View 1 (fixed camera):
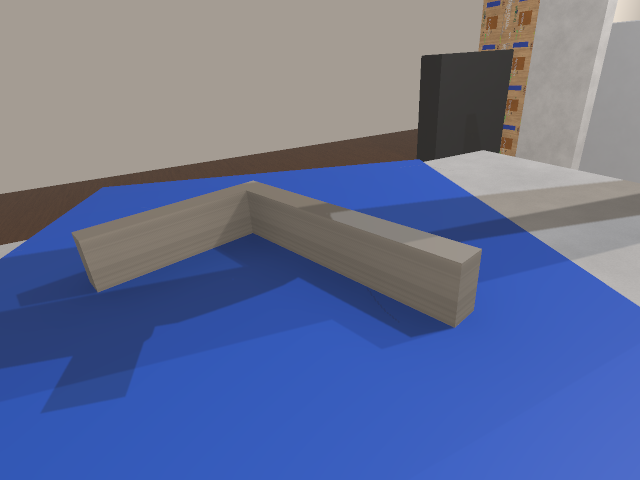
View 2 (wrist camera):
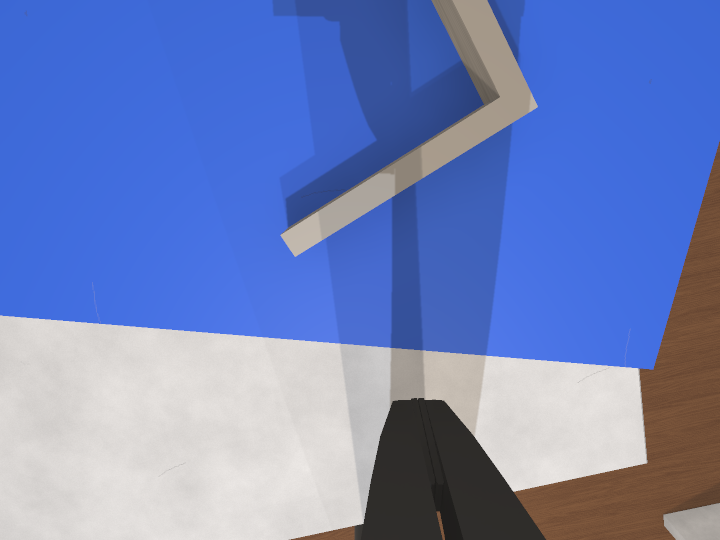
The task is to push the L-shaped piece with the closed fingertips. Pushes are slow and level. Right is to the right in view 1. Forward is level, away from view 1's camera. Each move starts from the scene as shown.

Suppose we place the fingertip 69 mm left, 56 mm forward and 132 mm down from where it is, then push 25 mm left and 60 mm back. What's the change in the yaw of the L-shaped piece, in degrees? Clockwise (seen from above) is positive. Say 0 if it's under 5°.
18

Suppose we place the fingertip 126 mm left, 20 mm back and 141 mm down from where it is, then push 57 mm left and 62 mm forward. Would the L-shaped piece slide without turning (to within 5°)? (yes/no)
no

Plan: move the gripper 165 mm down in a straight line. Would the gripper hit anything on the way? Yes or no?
Yes

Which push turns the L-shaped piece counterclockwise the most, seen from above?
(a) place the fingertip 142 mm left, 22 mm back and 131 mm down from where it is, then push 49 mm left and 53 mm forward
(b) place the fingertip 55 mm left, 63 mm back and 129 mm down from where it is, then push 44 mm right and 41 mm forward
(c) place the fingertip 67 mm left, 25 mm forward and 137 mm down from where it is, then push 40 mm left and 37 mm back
(b)

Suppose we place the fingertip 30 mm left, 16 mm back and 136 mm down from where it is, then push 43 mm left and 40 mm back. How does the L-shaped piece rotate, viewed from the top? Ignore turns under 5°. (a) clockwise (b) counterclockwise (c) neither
a
